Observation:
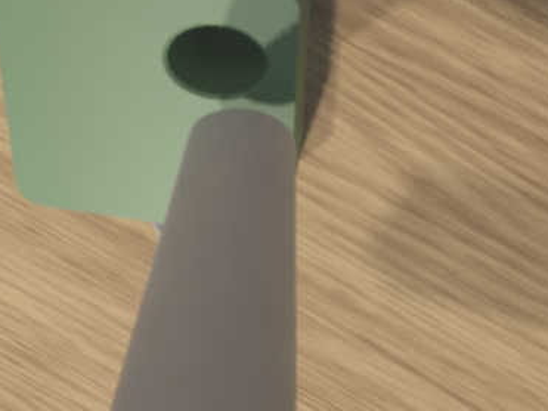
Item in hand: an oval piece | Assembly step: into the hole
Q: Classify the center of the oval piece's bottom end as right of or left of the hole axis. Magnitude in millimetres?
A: 12.3 mm right

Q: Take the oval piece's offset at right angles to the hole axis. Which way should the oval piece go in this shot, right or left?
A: It should go left.

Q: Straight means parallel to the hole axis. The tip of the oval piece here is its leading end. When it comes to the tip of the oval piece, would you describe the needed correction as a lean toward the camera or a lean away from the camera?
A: Toward

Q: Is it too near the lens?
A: No

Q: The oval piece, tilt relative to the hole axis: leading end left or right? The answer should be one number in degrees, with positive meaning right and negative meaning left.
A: -5.4

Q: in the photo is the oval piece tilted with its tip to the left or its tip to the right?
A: left

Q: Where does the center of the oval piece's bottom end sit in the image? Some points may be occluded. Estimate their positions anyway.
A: (241, 143)

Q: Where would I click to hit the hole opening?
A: (215, 62)

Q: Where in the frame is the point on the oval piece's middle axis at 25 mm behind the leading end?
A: (231, 213)

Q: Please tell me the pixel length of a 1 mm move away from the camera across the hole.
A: 3.9

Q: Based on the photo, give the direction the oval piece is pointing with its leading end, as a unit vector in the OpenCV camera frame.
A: [0.14, -0.39, 0.91]

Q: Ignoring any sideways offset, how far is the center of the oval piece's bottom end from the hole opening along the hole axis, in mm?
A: 12.8 mm

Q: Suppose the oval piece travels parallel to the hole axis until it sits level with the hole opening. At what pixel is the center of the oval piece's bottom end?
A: (250, 115)

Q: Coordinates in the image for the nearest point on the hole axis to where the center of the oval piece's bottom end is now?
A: (202, 86)
